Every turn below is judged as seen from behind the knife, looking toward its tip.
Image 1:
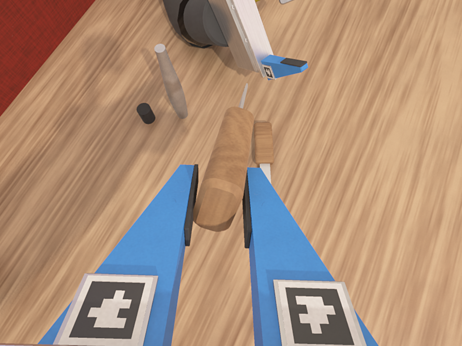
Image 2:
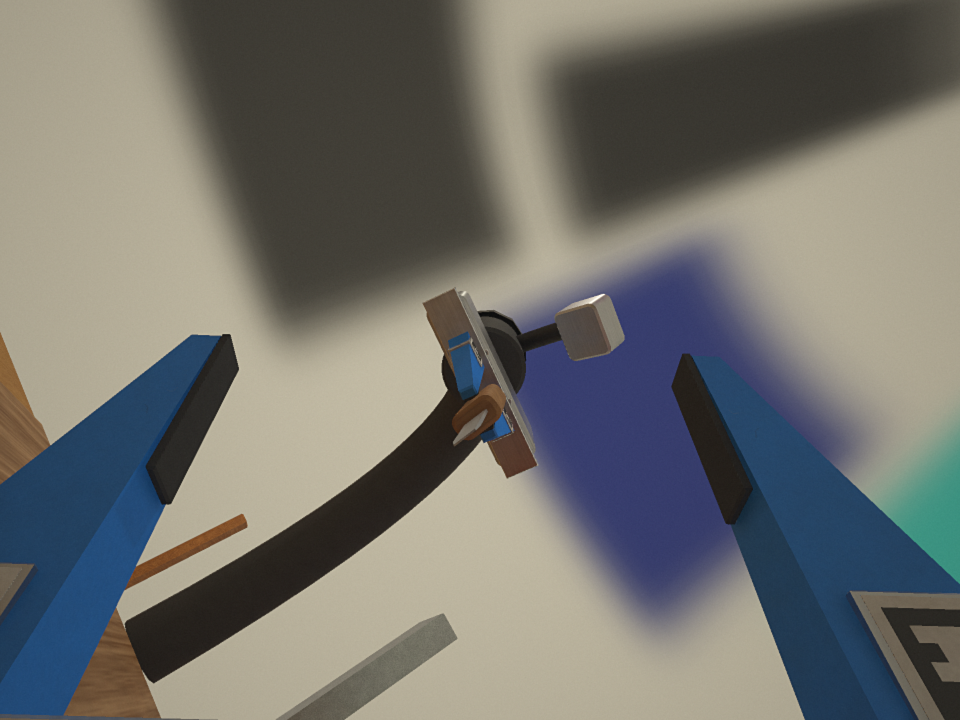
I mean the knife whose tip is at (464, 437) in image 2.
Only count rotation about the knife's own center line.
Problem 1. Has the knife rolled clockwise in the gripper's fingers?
yes

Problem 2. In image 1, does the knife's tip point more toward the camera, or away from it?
away

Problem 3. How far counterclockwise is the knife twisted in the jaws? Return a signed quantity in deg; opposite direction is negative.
-13
